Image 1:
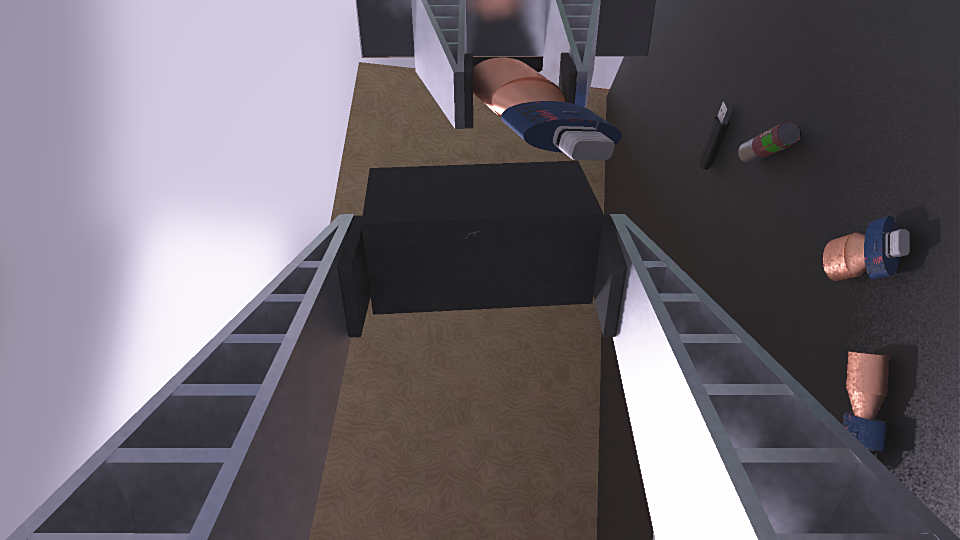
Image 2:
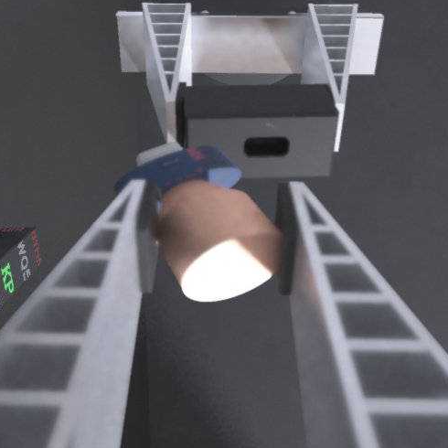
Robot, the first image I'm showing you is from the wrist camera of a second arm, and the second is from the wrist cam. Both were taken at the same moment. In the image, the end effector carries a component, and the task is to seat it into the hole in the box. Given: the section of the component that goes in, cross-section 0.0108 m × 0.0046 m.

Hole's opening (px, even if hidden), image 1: x=468, y=204
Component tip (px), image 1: x=593, y=150
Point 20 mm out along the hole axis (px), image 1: x=462, y=161
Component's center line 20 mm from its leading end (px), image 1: x=549, y=116
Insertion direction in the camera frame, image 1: [0.08, 0.57, -0.82]
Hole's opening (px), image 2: x=266, y=147
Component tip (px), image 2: x=158, y=155
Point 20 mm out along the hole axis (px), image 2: x=277, y=185
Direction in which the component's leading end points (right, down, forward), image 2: [-0.35, -0.51, 0.79]
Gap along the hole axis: 12.8 mm
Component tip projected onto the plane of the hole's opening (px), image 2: x=159, y=132
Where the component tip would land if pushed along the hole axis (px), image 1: x=608, y=177
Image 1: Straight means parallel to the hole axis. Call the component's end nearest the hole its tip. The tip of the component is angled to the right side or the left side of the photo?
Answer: It is angled to the right side.
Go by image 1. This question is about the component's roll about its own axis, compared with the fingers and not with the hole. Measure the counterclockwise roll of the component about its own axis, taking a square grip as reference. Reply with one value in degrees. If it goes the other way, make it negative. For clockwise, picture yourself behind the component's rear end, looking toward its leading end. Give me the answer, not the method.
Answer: 11.4
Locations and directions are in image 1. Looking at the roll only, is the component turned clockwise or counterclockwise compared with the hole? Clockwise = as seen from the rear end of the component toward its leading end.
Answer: Counterclockwise
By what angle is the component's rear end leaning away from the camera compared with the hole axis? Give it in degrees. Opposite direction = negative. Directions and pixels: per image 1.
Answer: -7.2
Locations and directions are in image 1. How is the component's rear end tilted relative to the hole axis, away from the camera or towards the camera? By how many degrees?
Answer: 7.2 deg towards
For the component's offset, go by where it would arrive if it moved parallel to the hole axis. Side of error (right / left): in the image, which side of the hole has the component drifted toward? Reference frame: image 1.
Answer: Right
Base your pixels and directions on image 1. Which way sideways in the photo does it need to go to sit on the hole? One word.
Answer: left
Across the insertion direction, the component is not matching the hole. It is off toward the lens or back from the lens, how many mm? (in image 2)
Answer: Toward the lens, 8.0 mm.
